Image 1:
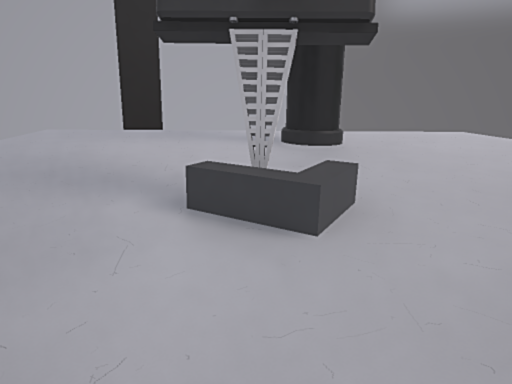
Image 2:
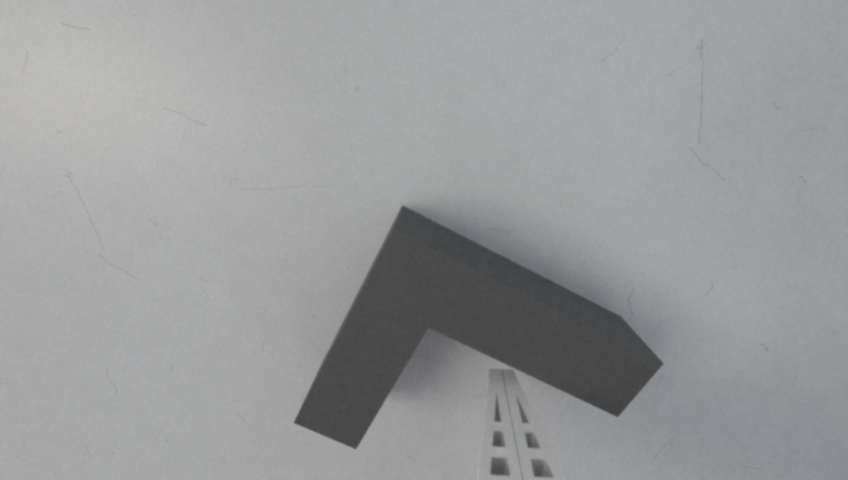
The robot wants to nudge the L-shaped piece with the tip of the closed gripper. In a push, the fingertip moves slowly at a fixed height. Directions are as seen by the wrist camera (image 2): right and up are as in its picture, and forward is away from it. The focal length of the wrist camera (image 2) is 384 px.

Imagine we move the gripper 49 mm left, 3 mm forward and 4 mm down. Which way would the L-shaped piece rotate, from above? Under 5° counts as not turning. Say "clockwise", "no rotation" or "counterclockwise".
clockwise

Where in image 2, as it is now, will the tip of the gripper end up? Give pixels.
(338, 388)

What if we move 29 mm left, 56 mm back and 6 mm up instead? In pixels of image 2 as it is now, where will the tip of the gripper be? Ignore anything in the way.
(380, 468)
